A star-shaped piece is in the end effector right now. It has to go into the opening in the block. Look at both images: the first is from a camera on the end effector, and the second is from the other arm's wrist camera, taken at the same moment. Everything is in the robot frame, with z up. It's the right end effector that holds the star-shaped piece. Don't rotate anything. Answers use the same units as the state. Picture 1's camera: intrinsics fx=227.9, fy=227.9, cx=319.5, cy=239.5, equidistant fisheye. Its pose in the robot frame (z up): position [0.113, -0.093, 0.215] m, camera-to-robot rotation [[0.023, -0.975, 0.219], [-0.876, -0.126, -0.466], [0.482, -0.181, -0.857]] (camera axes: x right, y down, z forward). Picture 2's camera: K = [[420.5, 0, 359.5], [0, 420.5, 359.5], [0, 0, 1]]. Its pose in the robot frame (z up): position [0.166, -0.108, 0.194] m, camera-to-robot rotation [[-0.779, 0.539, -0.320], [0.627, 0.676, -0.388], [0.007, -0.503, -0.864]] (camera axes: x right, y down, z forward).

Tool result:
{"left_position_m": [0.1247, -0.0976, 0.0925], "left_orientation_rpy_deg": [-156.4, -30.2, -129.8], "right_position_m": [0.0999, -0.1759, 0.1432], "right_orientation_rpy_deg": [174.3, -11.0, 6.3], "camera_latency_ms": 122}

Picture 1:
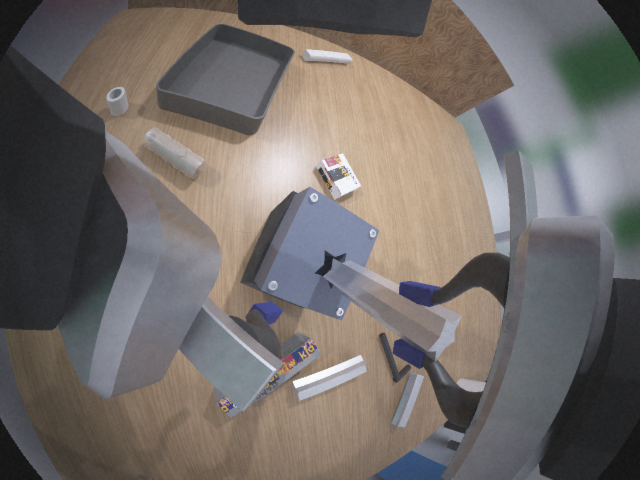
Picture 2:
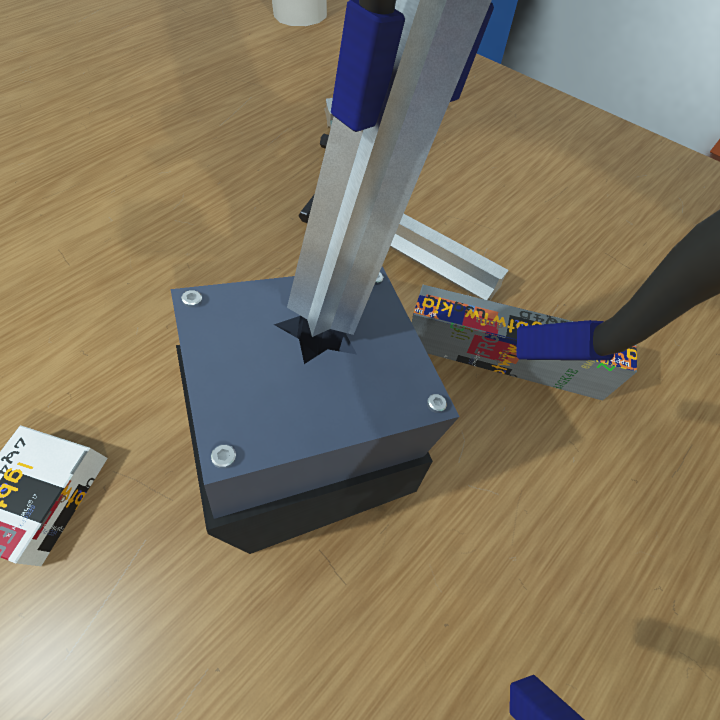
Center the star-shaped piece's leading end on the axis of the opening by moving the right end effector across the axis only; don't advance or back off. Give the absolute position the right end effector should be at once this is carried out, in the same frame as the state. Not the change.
[0.1020, -0.1741, 0.1435]
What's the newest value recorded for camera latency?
122 ms
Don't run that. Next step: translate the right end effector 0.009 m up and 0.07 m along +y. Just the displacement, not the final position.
[0.0000, 0.0700, 0.0090]
